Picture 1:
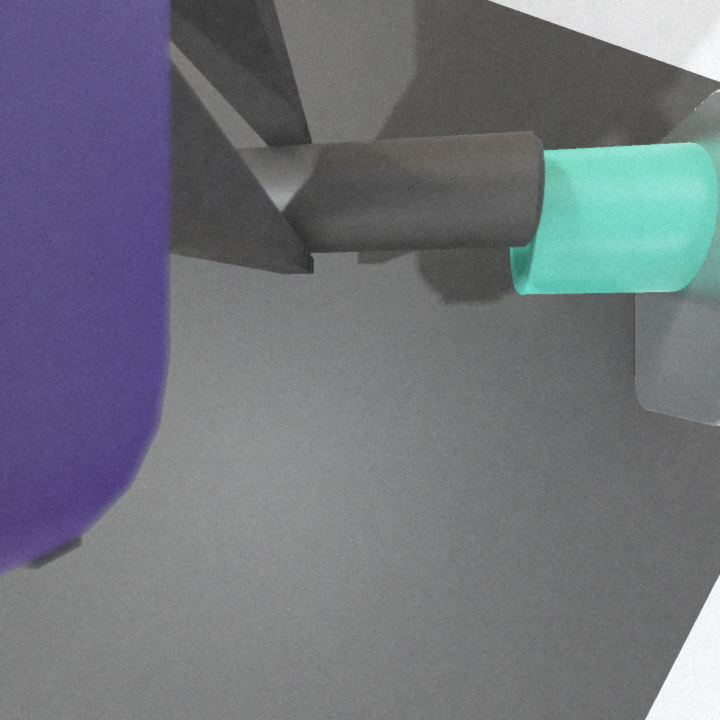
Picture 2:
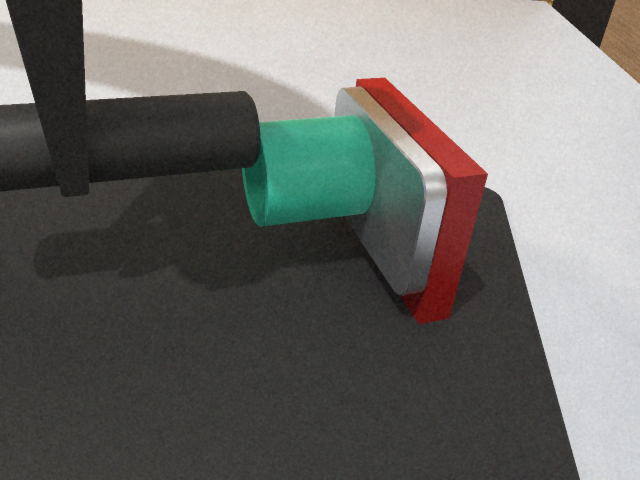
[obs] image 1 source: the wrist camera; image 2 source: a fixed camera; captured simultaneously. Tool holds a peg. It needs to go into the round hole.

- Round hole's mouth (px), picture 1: (521, 225)
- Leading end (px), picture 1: (533, 190)
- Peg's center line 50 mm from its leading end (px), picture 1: (356, 198)
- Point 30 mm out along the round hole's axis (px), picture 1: (425, 228)
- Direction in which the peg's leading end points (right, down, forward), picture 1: [0.99, 0.00, -0.13]
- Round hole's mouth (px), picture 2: (253, 175)
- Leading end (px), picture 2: (251, 129)
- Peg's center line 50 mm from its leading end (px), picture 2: (124, 139)
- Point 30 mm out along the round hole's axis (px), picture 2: (181, 182)
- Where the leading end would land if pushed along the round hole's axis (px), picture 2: (252, 129)
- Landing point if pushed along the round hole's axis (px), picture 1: (534, 190)
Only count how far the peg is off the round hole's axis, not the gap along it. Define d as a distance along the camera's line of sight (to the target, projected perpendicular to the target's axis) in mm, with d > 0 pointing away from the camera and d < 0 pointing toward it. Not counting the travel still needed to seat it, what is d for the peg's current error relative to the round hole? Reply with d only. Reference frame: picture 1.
-16.8
